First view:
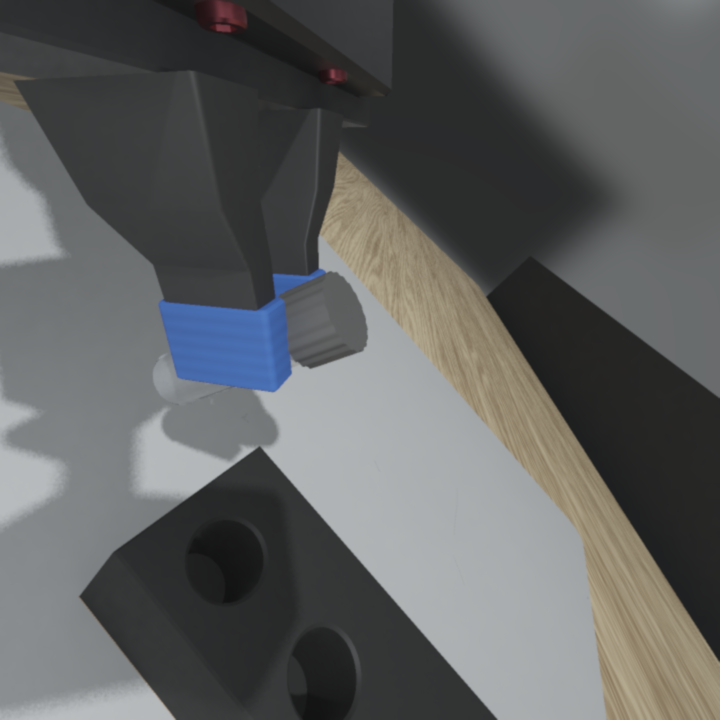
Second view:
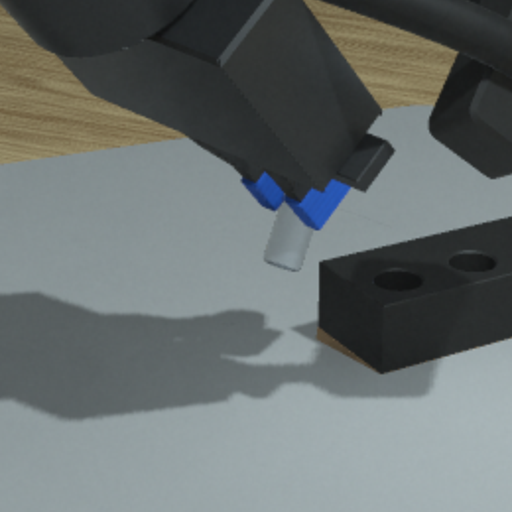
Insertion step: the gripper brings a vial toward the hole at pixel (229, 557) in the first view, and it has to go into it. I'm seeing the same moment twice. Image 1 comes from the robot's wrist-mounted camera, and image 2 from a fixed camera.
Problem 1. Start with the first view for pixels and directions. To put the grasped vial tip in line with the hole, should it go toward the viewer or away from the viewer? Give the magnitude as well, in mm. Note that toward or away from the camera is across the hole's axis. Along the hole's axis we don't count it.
21.0 mm toward
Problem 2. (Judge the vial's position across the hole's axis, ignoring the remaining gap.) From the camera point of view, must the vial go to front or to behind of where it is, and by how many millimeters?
To front, 21.0 mm
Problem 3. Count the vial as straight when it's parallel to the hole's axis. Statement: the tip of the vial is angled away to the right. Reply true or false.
false
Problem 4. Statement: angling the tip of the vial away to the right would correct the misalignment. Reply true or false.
true
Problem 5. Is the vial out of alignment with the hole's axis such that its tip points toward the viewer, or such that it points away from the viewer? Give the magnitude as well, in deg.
1 deg away
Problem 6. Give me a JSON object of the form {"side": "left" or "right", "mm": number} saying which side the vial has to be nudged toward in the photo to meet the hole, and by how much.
{"side": "right", "mm": 32.1}
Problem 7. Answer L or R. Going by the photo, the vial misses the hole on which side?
L
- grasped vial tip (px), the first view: (175, 379)
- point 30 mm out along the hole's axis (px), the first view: (309, 489)
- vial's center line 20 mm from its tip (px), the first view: (242, 352)
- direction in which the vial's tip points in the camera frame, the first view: [-0.87, 0.29, 0.39]
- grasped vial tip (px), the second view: (280, 266)
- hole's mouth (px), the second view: (398, 279)
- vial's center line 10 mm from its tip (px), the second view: (290, 236)
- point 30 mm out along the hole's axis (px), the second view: (401, 193)
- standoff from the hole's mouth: 8.4 mm
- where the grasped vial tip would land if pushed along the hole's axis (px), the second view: (280, 290)
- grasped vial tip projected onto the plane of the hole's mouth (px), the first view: (162, 401)
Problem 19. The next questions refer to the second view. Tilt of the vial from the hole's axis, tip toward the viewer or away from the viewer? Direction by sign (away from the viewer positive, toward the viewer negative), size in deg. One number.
-19
